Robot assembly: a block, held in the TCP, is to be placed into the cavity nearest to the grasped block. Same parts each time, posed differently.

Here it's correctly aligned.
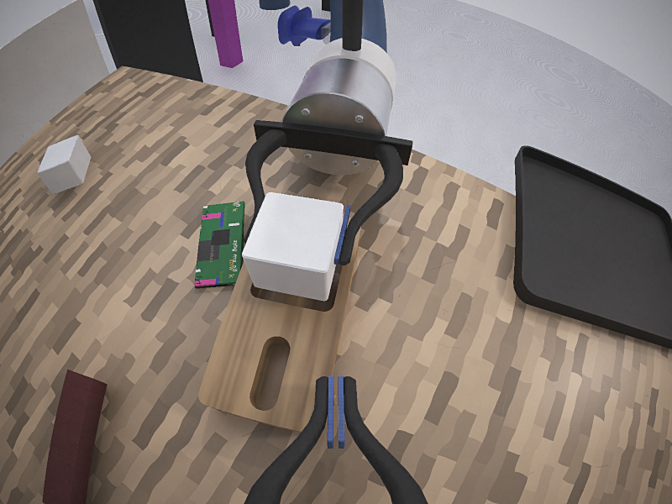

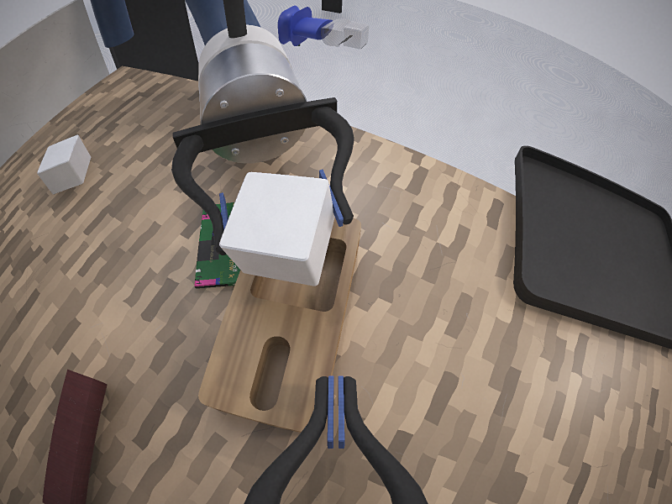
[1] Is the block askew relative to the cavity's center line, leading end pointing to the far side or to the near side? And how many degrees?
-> 6° to the far side
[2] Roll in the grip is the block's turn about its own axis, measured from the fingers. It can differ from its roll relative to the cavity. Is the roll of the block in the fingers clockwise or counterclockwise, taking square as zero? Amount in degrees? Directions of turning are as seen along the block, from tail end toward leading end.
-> 29° clockwise
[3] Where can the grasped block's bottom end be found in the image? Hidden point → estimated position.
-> [288, 243]
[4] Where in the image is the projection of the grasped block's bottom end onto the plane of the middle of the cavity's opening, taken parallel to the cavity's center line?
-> [292, 265]

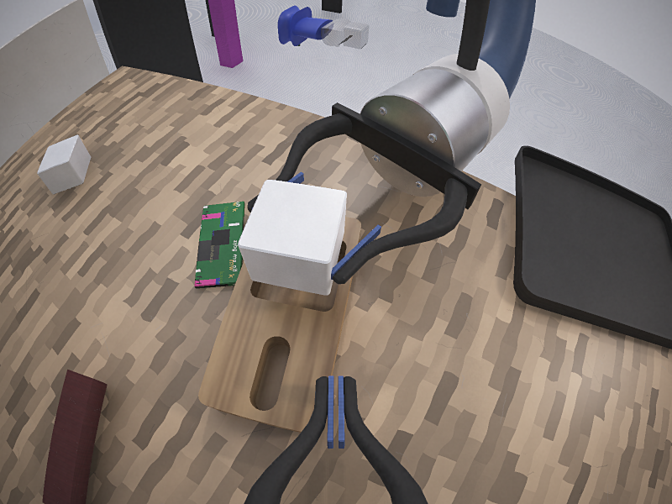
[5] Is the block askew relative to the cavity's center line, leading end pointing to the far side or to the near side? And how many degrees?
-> 0°
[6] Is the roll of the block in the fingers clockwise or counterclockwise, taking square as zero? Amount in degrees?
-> 31° counterclockwise
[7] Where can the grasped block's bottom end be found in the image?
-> [298, 254]
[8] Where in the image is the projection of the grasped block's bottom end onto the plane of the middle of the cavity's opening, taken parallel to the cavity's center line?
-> [301, 271]

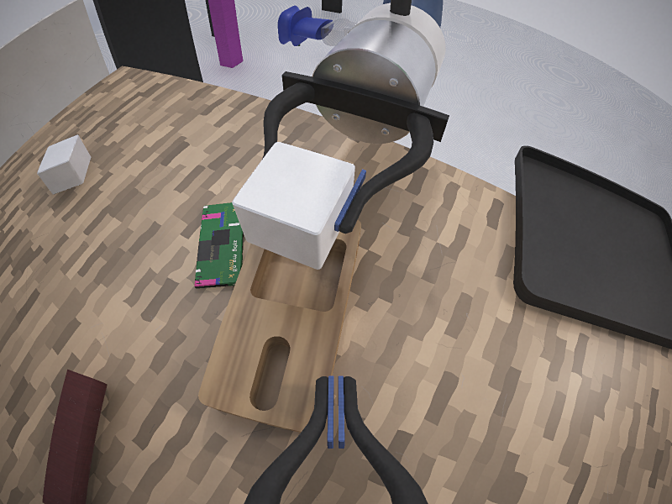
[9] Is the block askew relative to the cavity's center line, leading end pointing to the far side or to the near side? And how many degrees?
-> 3° to the far side
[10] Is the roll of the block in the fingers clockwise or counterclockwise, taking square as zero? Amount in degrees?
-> 0°
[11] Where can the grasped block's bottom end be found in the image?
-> [299, 223]
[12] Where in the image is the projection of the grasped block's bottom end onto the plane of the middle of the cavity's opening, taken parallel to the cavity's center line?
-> [303, 256]

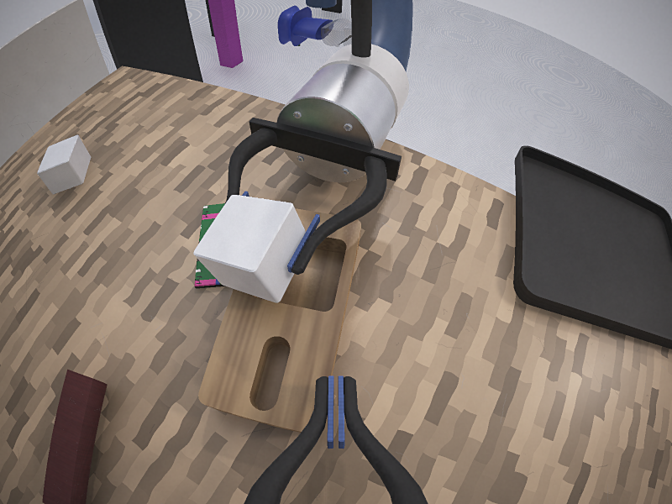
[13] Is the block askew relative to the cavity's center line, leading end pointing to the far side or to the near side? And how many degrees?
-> 6° to the near side
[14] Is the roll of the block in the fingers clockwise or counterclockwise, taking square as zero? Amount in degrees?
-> 0°
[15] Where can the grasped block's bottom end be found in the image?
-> [265, 263]
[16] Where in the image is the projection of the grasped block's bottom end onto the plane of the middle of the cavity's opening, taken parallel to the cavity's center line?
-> [266, 268]

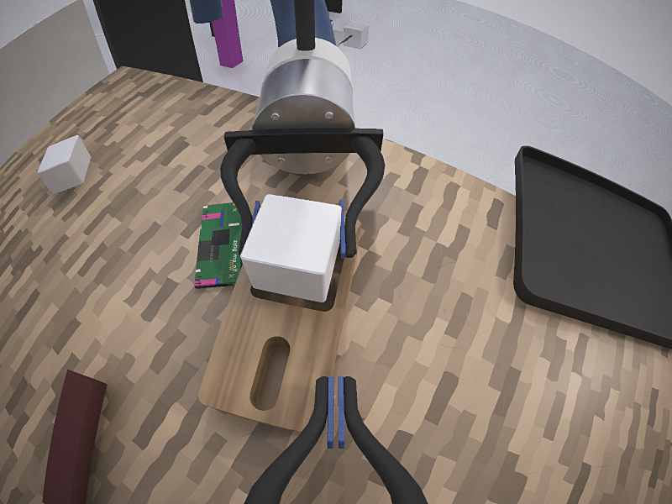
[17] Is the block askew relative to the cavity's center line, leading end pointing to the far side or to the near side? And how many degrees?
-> 0°
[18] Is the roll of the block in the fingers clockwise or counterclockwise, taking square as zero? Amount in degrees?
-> 13° clockwise
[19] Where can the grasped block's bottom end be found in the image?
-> [297, 263]
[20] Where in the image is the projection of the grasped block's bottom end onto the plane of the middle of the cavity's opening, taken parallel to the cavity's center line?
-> [297, 267]

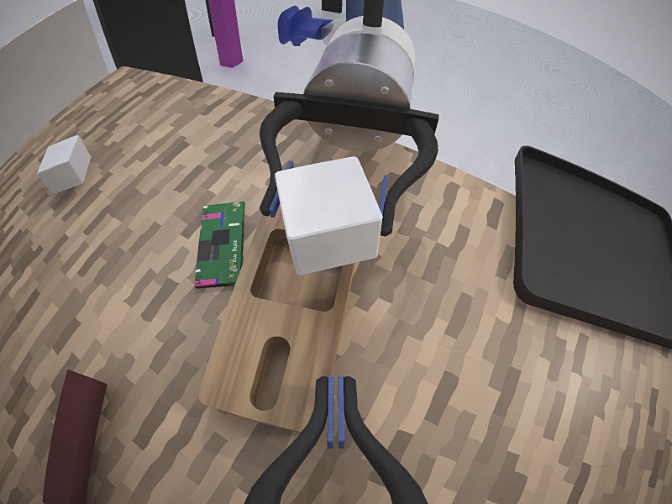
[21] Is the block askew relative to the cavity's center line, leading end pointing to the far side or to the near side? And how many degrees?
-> 0°
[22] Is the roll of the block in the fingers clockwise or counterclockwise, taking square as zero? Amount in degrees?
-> 25° counterclockwise
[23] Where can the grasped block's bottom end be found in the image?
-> [328, 233]
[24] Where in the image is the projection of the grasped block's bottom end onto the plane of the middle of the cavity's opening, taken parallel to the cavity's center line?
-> [328, 258]

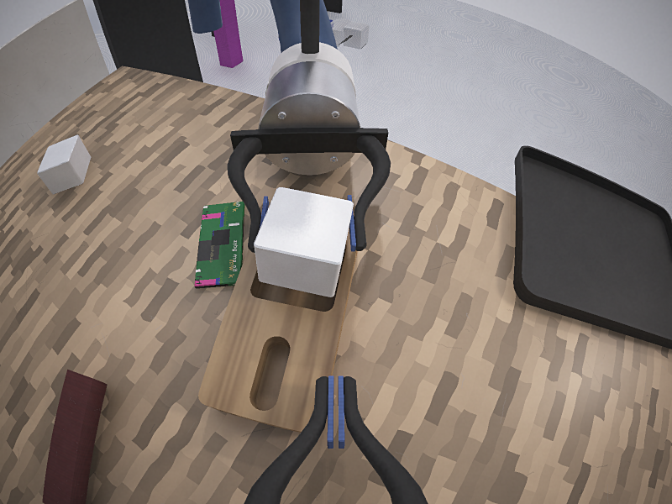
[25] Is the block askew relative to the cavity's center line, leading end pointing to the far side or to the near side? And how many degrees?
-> 3° to the near side
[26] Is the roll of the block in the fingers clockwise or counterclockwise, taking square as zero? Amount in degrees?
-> 12° clockwise
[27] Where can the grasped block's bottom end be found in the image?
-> [303, 259]
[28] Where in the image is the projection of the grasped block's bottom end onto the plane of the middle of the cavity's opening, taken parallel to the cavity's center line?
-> [304, 265]
